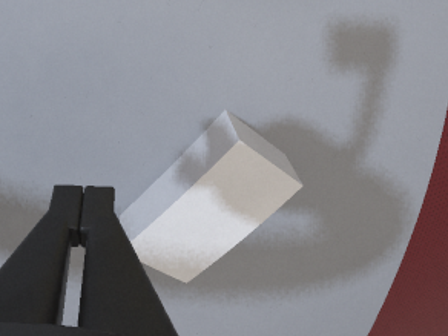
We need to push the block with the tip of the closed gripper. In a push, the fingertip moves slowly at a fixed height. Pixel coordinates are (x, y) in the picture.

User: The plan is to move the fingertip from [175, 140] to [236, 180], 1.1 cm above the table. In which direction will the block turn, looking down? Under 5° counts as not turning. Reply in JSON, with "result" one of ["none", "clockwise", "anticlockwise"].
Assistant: {"result": "clockwise"}

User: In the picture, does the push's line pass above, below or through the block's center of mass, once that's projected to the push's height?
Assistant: Above it

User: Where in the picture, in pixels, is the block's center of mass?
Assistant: [206, 204]

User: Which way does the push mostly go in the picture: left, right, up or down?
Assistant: right
